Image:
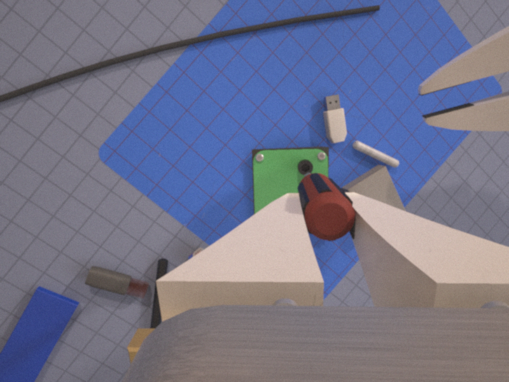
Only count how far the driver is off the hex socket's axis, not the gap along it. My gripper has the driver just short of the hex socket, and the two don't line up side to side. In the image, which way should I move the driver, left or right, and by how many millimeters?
Right, 1 mm
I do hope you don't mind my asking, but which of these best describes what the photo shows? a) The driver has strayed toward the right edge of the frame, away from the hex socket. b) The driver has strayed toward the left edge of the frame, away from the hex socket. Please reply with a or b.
b
